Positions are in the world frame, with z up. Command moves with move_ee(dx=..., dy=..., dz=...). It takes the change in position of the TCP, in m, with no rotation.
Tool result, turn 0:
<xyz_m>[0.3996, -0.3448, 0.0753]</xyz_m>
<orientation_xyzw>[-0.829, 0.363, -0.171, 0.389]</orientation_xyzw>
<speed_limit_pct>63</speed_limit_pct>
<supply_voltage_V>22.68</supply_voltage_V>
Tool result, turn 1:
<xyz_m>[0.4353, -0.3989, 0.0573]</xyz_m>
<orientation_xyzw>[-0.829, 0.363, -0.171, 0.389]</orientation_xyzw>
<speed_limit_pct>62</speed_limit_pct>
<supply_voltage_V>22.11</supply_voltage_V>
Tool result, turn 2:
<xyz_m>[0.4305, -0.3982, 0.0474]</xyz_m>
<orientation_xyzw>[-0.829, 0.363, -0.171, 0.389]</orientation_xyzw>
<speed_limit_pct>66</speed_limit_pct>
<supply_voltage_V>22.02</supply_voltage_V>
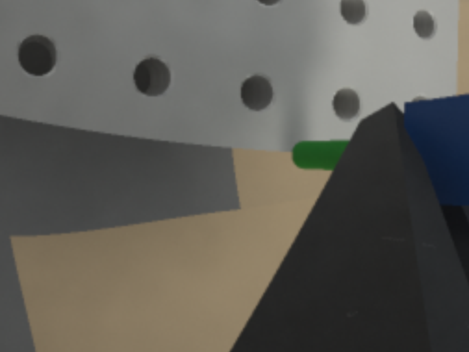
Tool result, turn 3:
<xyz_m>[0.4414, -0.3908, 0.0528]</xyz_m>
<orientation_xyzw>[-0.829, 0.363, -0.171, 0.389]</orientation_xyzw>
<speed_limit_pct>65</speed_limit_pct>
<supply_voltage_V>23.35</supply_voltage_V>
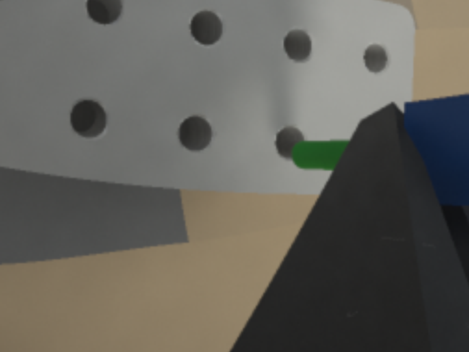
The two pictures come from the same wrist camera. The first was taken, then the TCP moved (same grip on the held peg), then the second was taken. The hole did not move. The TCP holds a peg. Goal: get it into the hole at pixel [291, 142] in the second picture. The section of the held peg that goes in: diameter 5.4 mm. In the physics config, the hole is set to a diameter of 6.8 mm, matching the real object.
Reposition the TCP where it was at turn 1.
move_ee(dx=-0.0061, dy=-0.0081, dz=0.0045)

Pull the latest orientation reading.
[-0.829, 0.363, -0.171, 0.389]

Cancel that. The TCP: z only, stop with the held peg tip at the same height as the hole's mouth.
move_ee(dx=0.0000, dy=0.0000, dz=-0.0073)
